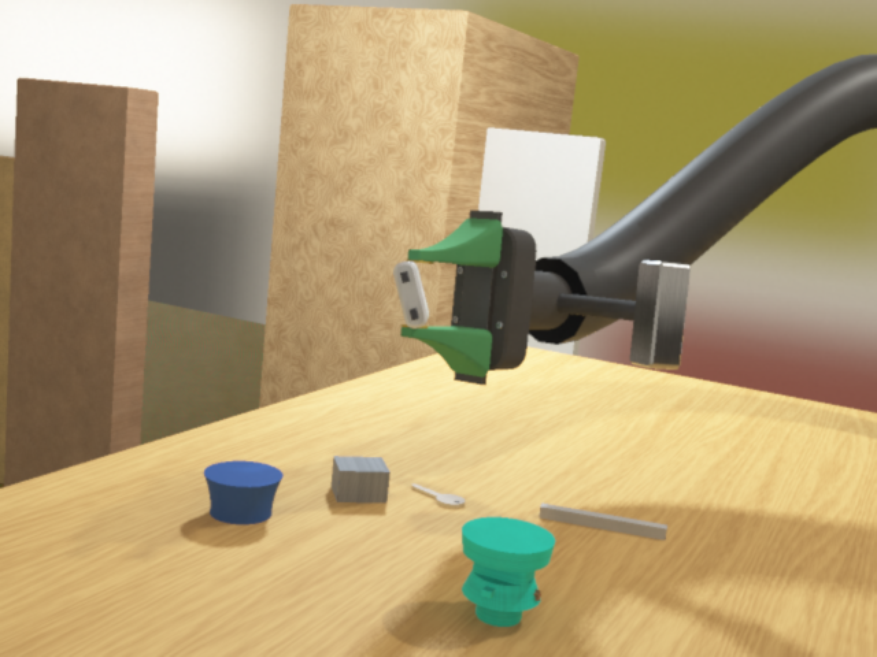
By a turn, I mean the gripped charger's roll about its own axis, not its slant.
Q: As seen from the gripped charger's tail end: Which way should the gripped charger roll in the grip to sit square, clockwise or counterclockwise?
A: Counterclockwise
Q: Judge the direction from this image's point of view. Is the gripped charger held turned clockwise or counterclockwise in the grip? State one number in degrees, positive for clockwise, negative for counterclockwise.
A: -19
